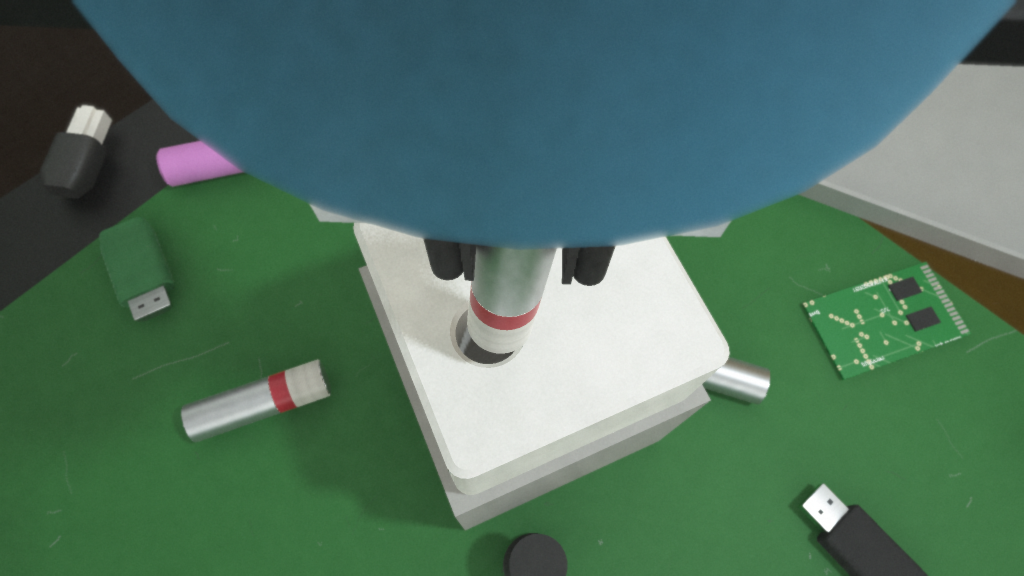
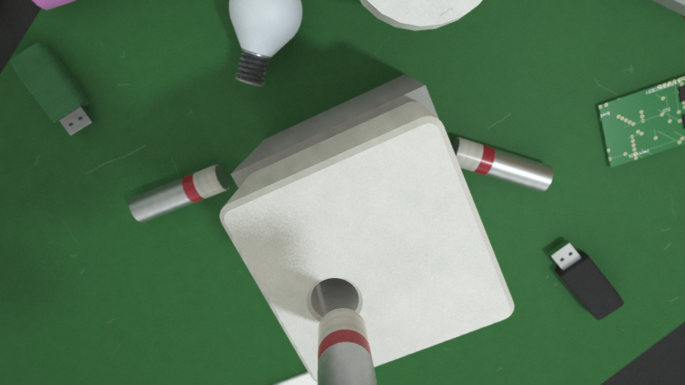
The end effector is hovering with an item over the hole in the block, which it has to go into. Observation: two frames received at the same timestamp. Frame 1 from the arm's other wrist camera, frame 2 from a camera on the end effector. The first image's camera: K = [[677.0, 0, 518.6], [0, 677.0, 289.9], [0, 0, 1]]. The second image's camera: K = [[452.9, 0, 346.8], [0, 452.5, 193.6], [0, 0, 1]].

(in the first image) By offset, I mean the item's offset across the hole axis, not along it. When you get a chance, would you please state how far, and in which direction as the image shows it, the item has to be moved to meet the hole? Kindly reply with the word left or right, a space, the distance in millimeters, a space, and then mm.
left 2.6 mm
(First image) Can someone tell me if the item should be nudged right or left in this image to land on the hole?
It should be nudged left.
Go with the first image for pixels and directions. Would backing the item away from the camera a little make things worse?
No
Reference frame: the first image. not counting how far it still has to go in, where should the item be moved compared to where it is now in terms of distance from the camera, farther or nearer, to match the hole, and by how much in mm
farther, 2.4 mm
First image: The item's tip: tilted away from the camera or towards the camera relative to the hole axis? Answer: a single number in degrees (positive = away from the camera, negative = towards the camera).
-5
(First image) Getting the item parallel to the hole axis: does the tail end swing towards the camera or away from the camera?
towards
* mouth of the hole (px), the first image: (488, 331)
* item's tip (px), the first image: (499, 324)
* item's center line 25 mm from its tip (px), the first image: (510, 267)
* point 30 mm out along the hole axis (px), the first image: (486, 281)
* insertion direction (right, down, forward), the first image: [-0.03, 0.38, 0.92]
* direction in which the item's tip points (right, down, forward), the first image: [-0.11, 0.46, 0.88]
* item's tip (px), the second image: (342, 329)
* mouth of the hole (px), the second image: (334, 301)
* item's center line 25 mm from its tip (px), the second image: (346, 382)
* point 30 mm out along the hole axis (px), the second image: (329, 364)
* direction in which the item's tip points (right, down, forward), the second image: [-0.06, -0.22, 0.97]
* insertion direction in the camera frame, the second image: [0.02, -0.31, 0.95]
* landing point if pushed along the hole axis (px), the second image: (343, 307)
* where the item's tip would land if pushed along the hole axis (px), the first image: (499, 340)
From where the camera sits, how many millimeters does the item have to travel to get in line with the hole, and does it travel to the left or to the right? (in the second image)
2.8 mm, to the left
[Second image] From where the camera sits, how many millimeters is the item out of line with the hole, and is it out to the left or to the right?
2.8 mm, to the right
